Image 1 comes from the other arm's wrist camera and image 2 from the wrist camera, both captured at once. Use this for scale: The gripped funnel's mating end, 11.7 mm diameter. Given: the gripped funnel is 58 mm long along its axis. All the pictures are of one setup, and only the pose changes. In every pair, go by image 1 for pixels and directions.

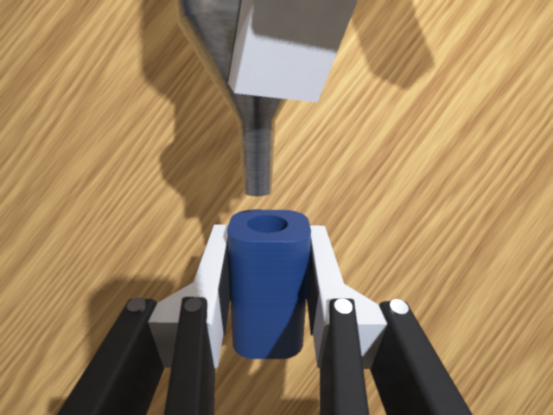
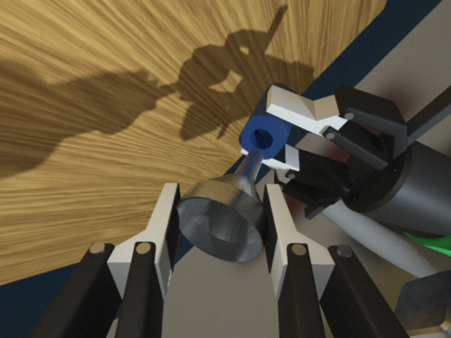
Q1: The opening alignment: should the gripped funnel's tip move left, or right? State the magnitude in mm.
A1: Right, 3.4 mm
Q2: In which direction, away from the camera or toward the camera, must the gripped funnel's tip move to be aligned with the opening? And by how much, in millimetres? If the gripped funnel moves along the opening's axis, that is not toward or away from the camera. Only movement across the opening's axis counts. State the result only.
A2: Away, 1.6 mm
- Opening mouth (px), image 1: (267, 223)
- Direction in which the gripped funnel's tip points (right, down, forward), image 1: [0.00, 0.93, 0.36]

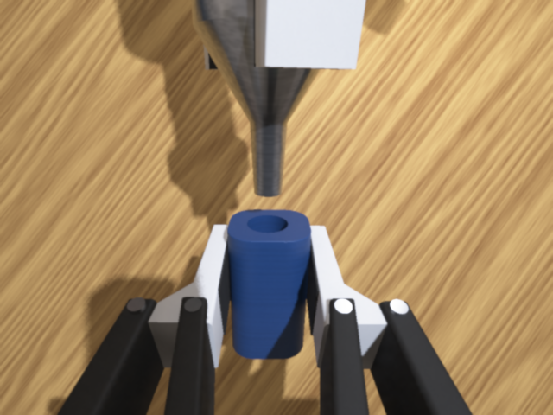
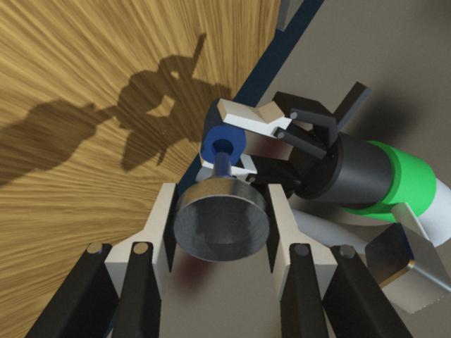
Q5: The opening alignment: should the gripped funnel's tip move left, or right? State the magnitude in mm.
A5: 0.0 mm
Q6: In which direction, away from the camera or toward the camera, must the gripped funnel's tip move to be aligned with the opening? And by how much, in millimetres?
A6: 0.0 mm
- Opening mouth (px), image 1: (267, 223)
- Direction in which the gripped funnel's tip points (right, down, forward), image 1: [-0.02, 0.92, 0.39]

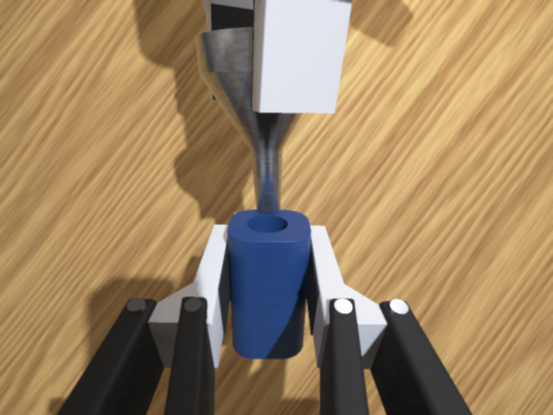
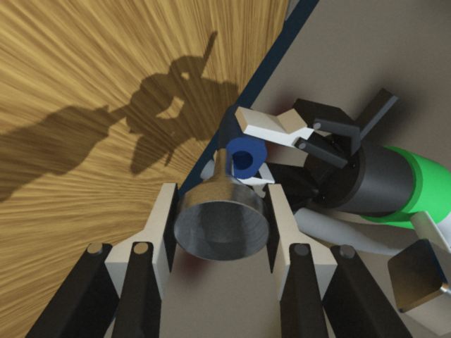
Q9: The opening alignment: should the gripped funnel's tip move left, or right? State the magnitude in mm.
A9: Left, 0.3 mm
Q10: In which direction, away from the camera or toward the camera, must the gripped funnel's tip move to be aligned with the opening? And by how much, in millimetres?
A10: Toward, 11.5 mm
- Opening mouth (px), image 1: (267, 223)
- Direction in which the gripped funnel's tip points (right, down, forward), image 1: [0.03, 0.92, 0.38]

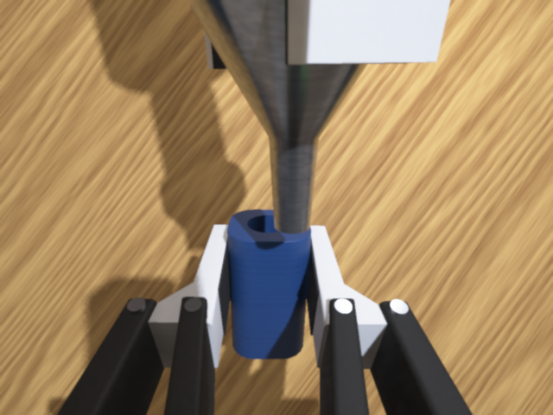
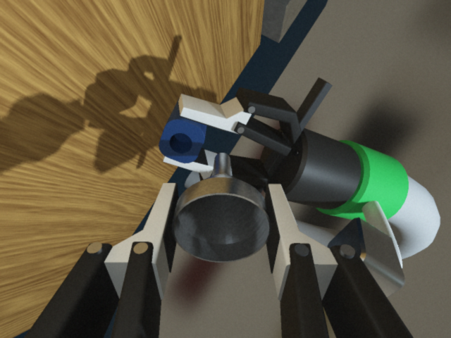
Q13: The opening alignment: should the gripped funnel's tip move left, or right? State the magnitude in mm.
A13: Left, 7.3 mm
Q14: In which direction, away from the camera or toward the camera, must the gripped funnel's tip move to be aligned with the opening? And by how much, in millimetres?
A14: Away, 25.7 mm
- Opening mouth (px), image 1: (267, 223)
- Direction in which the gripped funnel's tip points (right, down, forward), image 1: [0.00, 0.92, 0.40]
